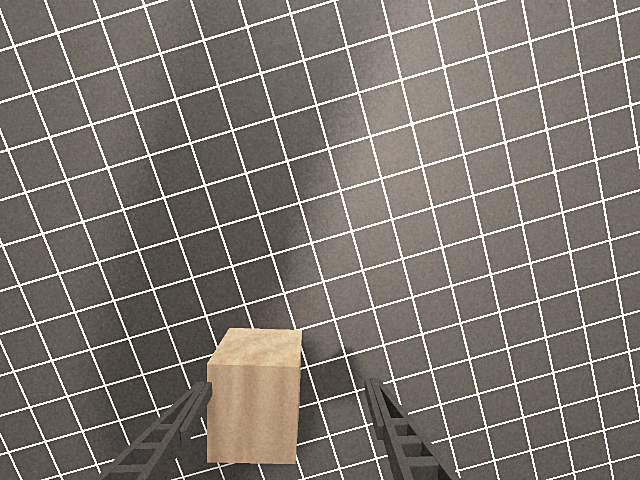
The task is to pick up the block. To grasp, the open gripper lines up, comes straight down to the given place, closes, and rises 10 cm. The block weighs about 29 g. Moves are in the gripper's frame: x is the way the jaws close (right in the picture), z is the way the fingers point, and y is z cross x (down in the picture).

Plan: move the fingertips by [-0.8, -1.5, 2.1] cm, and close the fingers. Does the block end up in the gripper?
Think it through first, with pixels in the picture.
Open fingertips: [205, 328] and [337, 325]
Their height above the table: 1.6 cm
Way in: clear.
Between the pads: nothing. They close 0.4 cm to the side of it.
Answer: No.

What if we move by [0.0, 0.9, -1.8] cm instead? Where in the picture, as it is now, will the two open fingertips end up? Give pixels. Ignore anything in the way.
[196, 446] and [372, 441]

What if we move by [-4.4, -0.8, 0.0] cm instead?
[90, 369] and [245, 365]

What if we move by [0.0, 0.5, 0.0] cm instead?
[214, 401] and [365, 397]

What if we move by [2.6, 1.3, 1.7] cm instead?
[286, 391] and [417, 388]

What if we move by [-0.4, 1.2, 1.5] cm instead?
[214, 394] and [348, 391]
